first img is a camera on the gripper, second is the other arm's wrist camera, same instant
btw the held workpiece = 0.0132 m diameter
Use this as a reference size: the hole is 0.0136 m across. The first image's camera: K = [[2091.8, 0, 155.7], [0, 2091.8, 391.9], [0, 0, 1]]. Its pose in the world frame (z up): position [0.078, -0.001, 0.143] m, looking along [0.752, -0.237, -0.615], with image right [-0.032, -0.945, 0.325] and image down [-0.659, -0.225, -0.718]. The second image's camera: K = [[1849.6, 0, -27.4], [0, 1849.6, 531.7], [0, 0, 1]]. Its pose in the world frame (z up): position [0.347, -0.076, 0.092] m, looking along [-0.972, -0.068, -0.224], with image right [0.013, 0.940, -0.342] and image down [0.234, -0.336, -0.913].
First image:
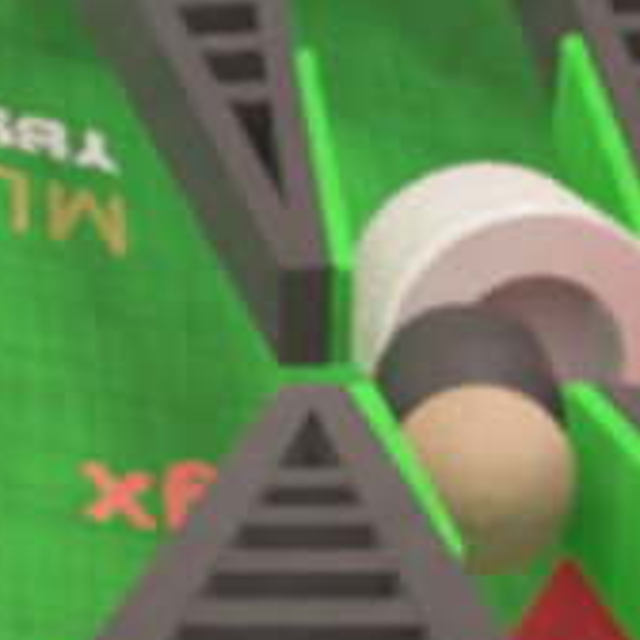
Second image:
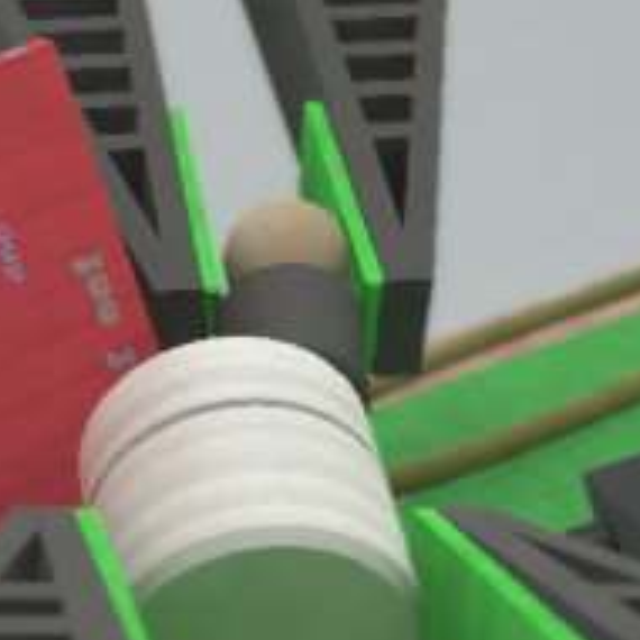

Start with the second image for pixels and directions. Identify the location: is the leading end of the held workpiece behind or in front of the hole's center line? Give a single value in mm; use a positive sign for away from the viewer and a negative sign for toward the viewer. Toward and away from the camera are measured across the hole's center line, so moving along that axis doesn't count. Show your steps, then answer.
The second image: leading end at [291, 411], hole at [222, 453]
The first image: leading end at [462, 389], hole at [536, 362]
Let g be the gap along the axis, d the offset away from the second image's camera, and s the offset to the right in the second image
s ≈ 6.3 mm
In the second image it looks 2.3 mm out along the axis: 0.63 g - 0.78 d + 0.03 s = 2.3
In the first image it looks -2.1 mm out along the axis: 0.31 g + 0.51 d - 0.8 s = -2.1
Solving: g = 6.0 mm, d = 2.1 mm
=> 2.1

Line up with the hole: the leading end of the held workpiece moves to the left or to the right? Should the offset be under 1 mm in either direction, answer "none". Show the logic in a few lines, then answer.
Leading end at [291, 411], hole at [222, 453]
Gap along the axis ≈ 6.0 mm
Pushed straight in, it lands at [302, 455]
Its miss has a component of 77.7 px to the right
Scale that way ≈ 12.33 px/mm
Offset = 77.7 / 12.33 = 6.3 mm
=> left

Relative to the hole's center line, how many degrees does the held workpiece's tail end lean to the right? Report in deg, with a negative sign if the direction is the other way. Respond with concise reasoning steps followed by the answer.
Leading end at [291, 411]
20 mm back along its center line: [286, 282]
If it were straight, that would be at [258, 282]
The difference has a component of 27.5 px to the right
At about 10.96 px/mm, that's 27.5 / 10.96 = 2.5 mm
Its tail end leans asin(2.5 / 20) = 7° that way, so its leading end points to the left
=> 7
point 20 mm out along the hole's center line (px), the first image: [599, 432]
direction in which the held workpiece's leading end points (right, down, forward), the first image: [0.10, -0.24, 0.97]
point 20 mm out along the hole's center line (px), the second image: [194, 316]
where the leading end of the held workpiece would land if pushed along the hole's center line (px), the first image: [448, 369]

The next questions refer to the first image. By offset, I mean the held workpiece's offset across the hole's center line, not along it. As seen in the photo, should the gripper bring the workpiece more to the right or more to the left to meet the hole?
It should bring it more to the right.

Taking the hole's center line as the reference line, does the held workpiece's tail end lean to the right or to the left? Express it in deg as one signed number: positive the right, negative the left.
-7
